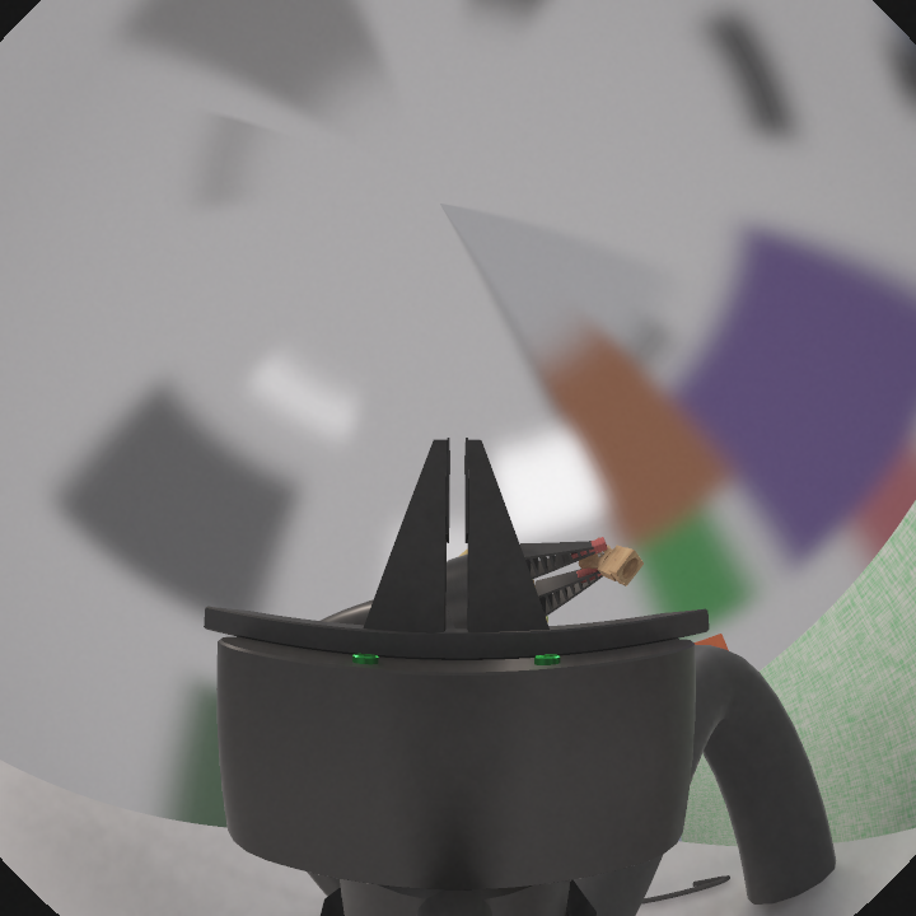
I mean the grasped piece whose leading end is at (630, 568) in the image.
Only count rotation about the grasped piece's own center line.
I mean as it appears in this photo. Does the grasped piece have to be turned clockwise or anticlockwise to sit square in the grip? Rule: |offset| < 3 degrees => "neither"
Clockwise
